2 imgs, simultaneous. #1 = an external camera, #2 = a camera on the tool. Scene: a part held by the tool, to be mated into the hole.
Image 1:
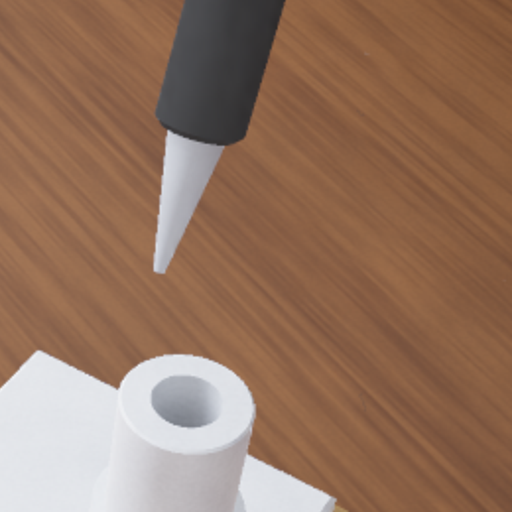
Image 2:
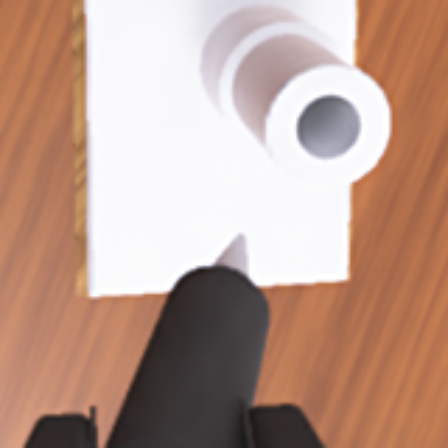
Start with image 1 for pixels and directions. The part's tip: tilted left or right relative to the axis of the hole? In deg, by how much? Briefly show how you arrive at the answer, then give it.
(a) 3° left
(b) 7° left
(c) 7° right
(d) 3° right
Tip at (159, 270)
30 mm back along its center line: (214, 72)
If it were straight, that would be at (184, 98)
The difference has a component of 25.2 px right
At about 7.48 px/mm, that's 25.2 / 7.48 = 3.4 mm
Its tail end leans asin(3.4 / 30) = 7° that way, so its tip points left
Answer: b
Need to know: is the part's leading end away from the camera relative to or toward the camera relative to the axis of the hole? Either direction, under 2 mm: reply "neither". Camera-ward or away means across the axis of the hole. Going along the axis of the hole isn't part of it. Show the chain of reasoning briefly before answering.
Image 1: tip at (159, 270), hole at (187, 400)
Image 2: tip at (241, 237), hole at (328, 127)
Let g be the gap along the axis, d the offset away from image 1's camera, and s the offset to the right in image 1
s ≈ -6.8 mm
In image 1 it looks 17.9 mm out along the axis: 0.7 g + 0.71 d + 0.02 s = 17.9
In image 2 it looks 20.1 mm across the axis (down is positive): 0.92 d - 0.4 s = 20.1
Solving: g = 6.6 mm, d = 18.9 mm
Answer: away
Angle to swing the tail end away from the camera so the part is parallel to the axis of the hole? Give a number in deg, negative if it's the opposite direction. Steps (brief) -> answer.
If it were straight, the part would be seen about 49° from end-on
It's seen about 70° from end-on
Its tail end leans 70 - 49 = 21° away from the camera, so its tip points toward the camera
Answer: -21
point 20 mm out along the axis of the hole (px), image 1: (205, 293)
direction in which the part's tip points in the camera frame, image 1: [-0.22, 0.89, 0.41]
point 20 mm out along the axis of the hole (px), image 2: (377, 171)
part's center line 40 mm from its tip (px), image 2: (193, 390)
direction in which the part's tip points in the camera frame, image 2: [0.23, -0.20, 0.95]
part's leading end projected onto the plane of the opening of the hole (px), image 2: (230, 221)
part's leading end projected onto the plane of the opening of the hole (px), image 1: (154, 303)
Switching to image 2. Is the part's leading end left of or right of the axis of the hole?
left
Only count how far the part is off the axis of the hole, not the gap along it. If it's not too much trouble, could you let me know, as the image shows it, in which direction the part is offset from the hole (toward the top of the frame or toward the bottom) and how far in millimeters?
Toward the bottom of the frame, 13.9 mm
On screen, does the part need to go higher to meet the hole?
Yes
